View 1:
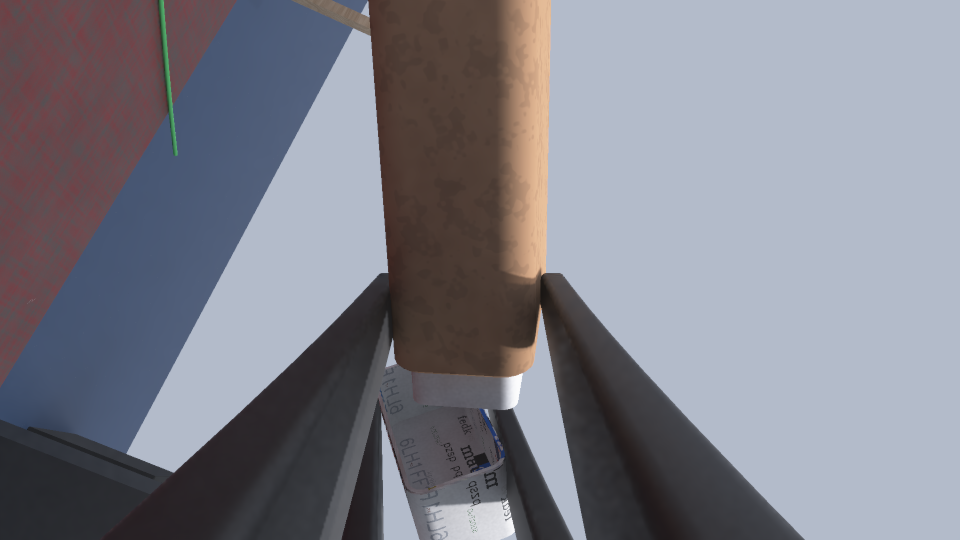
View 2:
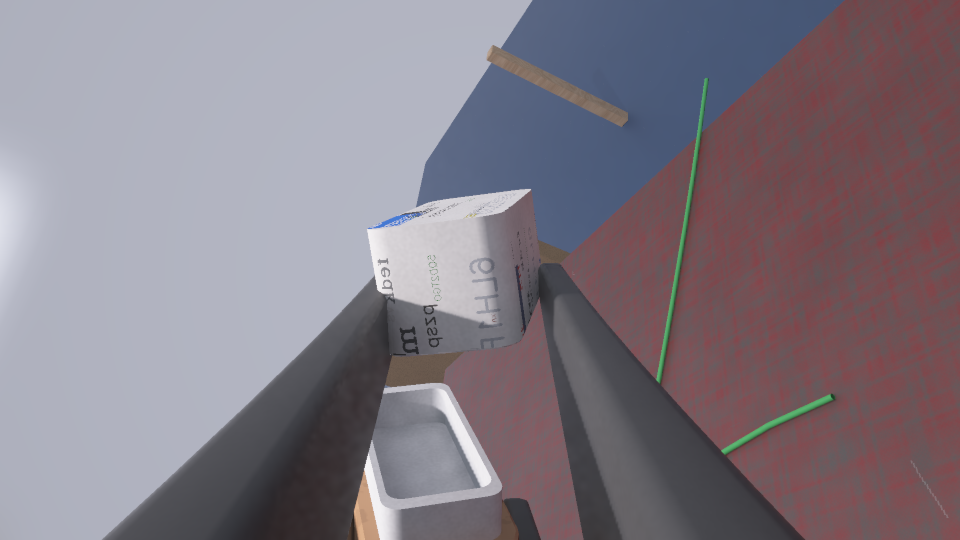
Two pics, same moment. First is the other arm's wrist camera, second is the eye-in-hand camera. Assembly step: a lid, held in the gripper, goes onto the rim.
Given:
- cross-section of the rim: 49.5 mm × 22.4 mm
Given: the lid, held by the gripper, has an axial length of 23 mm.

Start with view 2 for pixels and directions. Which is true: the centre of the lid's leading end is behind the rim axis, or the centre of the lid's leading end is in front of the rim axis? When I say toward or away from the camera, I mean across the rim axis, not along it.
behind
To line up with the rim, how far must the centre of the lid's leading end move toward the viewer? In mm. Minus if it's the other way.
9.0
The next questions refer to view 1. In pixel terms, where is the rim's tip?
(479, 349)
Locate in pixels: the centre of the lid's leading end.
(433, 412)
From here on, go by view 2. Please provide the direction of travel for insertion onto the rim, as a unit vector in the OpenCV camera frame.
[-0.01, 0.96, 0.27]
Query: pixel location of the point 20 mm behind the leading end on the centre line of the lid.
(462, 222)
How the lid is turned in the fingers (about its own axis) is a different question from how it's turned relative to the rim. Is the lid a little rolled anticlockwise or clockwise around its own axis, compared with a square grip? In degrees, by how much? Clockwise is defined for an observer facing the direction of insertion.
clockwise, 10°
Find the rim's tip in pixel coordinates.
(420, 435)
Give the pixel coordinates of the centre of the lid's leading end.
(476, 315)
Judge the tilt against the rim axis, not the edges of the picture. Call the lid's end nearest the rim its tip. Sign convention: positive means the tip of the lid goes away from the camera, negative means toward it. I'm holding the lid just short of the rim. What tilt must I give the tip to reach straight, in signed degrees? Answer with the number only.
6
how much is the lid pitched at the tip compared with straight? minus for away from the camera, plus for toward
+6°
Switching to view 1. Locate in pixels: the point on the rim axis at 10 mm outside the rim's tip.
(480, 385)
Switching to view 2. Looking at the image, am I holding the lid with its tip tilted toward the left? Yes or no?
No
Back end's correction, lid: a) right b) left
a
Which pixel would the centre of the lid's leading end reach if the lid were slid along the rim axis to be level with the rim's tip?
(475, 414)
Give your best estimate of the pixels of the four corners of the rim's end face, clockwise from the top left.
(353, 391), (446, 381), (506, 493), (382, 512)
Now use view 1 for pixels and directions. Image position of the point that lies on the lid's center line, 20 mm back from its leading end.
(446, 467)
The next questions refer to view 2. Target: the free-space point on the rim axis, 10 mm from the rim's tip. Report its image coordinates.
(419, 391)
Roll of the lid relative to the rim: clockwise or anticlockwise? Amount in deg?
clockwise, 25°
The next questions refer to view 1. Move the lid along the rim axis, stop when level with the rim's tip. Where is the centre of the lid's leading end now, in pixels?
(428, 334)
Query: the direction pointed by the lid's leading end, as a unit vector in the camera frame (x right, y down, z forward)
[-0.15, -0.86, -0.49]
